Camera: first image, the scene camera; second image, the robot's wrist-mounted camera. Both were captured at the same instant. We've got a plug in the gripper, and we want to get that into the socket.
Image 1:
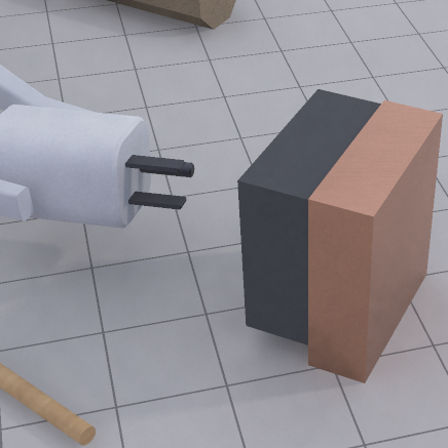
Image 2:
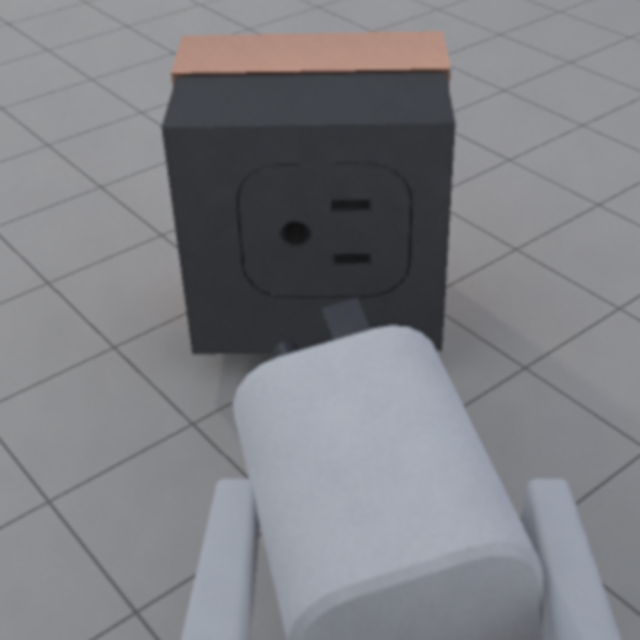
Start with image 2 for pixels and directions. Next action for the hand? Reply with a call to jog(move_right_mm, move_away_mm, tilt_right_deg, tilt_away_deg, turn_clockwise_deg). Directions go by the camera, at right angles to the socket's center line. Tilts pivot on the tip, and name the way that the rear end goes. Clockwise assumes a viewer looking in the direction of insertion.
jog(1.0, -0.9, -14, 0, 9)
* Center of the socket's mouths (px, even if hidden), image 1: [278, 202]
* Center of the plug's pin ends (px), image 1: [187, 178]
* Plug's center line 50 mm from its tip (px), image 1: [37, 162]
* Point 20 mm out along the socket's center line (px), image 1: [220, 187]
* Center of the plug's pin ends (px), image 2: [317, 341]
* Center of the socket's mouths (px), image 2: [325, 234]
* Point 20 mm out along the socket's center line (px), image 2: [324, 294]
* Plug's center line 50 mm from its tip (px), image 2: [399, 570]
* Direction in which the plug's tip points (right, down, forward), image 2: [-0.24, -0.59, 0.77]
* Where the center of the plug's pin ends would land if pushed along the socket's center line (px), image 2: [320, 237]
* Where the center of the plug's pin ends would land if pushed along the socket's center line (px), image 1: [279, 203]
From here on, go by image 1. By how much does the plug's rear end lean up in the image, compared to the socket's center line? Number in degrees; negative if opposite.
-9
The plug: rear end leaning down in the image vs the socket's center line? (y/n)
Yes
